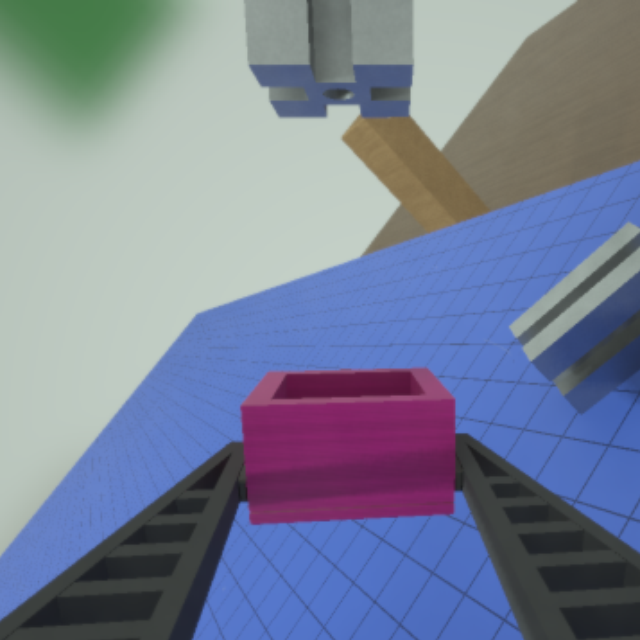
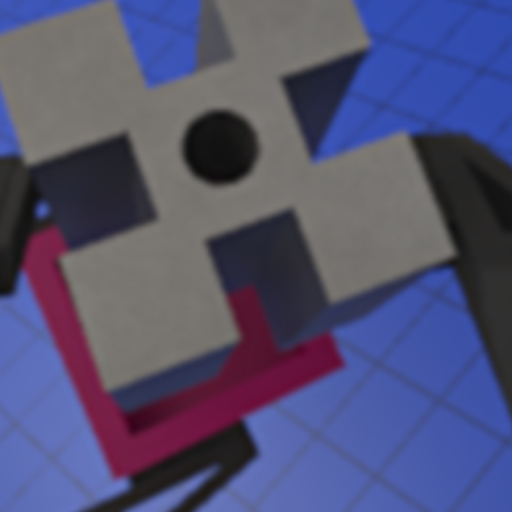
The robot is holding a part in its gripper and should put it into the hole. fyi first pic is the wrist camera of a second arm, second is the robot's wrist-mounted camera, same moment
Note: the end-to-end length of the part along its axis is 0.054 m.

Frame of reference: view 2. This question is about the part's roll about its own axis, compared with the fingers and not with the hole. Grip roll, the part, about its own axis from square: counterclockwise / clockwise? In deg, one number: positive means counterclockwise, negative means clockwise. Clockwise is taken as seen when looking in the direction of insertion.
+18
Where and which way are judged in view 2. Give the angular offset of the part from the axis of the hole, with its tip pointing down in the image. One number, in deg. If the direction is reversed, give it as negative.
+1
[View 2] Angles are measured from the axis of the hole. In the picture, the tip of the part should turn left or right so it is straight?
right
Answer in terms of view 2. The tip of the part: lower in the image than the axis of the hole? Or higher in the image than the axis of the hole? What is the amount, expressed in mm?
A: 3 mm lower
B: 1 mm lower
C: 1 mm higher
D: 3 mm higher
D
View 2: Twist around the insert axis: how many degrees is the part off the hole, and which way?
4°, clockwise
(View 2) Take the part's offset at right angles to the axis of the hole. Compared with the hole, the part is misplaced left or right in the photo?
Right
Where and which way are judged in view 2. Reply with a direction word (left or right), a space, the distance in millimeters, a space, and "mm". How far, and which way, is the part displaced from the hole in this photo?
right 5 mm
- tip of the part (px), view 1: [338, 94]
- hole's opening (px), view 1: [349, 383]
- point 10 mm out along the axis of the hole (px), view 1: [347, 338]
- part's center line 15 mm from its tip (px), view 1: [335, 13]
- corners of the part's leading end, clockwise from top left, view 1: [248, 64], [413, 64], [409, 117], [279, 117]
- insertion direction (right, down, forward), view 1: [0.01, 0.97, 0.25]
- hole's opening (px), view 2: [180, 306]
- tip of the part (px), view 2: [203, 244]
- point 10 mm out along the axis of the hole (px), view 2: [177, 301]
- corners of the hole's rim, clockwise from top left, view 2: [53, 260], [226, 180], [306, 351], [130, 437]
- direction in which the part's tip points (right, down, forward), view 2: [-0.14, 0.24, 0.96]
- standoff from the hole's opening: 59 mm
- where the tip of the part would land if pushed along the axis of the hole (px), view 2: [211, 290]
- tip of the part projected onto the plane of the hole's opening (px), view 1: [348, 379]
